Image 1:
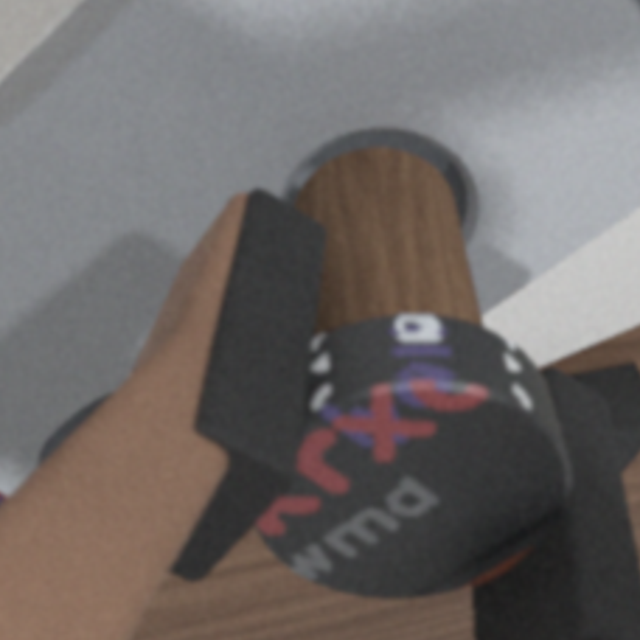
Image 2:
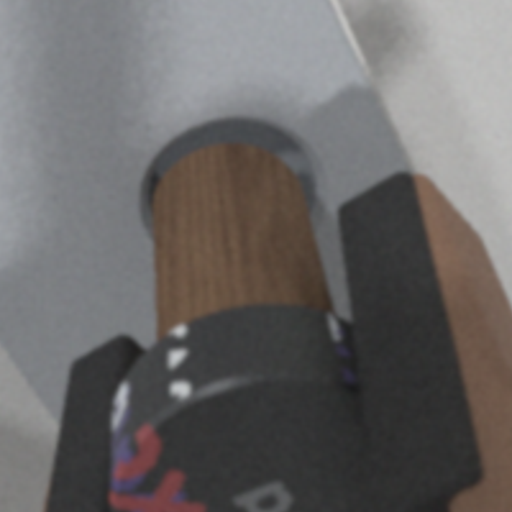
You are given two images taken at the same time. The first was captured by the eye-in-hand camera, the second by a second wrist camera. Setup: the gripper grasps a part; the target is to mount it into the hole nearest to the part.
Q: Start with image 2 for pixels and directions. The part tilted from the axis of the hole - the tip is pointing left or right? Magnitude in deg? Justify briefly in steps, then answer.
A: Tip at (228, 209)
30 mm back along its center line: (253, 375)
If it were straight, that would be at (256, 376)
The difference has a component of 3.3 px left
At about 9.61 px/mm, that's 3.3 / 9.61 = 0.3 mm
Its back end leans asin(0.3 / 30) = 1° that way, so its tip points right
Answer: Right, 1°

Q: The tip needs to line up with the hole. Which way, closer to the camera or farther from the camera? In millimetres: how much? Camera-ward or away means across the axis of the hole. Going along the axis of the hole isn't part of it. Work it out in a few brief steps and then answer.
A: Image 2: tip at (228, 209), hole at (233, 199)
Image 1: tip at (374, 218), hole at (378, 215)
Let g be the gap along the axis, d the offset away from image 2's camera, and s the offset to the right in image 2
s ≈ -0.9 mm
In image 2 it looks 1.1 mm out along the axis: 0.57 g + 0.82 d = 1.1
In image 1 it looks -0.6 mm across the axis (right is positive): -0.95 d + 0.31 s = -0.6
Solving: g = 1.4 mm, d = 0.3 mm
Answer: Closer, 0.3 mm
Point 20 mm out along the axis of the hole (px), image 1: (393, 320)
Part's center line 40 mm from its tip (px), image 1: (406, 458)
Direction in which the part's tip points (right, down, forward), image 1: [-0.08, -0.62, 0.78]
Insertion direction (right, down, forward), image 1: [-0.08, -0.63, 0.78]
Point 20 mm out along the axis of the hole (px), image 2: (252, 299)
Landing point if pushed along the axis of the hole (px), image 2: (227, 202)
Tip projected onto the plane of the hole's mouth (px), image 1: (373, 211)

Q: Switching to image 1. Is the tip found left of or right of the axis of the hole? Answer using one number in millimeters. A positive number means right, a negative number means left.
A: -0.6
